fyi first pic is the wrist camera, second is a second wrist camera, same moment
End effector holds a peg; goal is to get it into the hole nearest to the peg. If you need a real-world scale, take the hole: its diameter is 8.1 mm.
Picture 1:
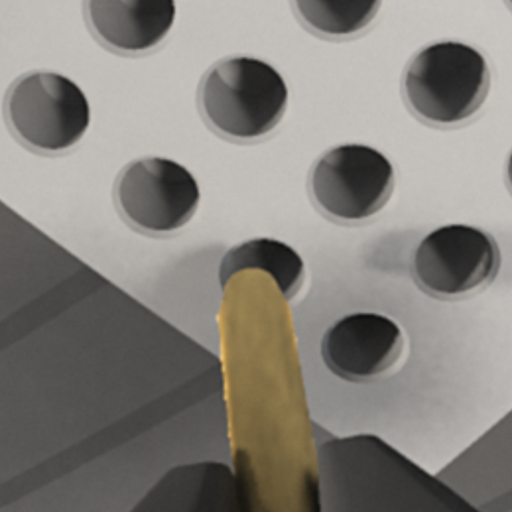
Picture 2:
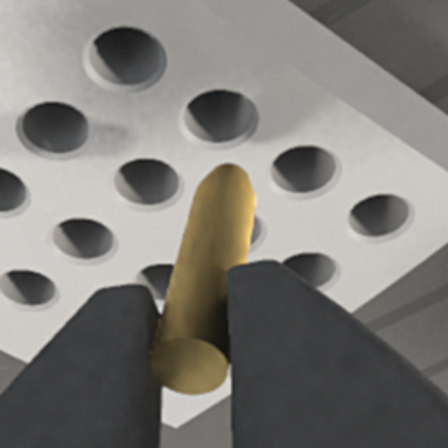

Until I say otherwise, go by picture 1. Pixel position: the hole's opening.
(265, 276)
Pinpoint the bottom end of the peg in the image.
(250, 286)
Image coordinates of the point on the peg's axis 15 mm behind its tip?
(267, 406)
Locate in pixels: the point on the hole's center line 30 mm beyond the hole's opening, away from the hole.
(246, 471)
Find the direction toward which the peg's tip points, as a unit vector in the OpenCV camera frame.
[-0.12, -0.51, 0.85]
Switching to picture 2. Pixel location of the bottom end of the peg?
(229, 180)
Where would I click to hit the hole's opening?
(218, 120)
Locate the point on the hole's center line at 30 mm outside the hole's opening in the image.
(227, 326)
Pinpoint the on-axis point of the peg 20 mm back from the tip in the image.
(205, 288)
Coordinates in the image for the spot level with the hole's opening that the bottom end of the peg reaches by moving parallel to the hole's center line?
(226, 140)
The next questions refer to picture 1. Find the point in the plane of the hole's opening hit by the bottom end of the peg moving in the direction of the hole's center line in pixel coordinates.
(254, 250)
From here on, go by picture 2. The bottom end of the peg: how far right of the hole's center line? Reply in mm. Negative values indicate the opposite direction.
0.9
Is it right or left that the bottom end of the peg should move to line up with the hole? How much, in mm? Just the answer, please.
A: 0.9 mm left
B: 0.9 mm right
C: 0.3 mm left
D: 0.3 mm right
A
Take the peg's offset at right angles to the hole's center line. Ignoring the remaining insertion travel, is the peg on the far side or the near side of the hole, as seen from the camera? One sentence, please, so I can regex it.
It is on the far side.
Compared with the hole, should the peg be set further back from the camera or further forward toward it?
Further forward
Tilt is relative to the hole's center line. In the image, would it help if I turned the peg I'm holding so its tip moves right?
No
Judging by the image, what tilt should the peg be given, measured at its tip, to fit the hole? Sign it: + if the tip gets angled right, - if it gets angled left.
-7.8°
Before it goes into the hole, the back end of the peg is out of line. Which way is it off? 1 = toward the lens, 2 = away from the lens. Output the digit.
1
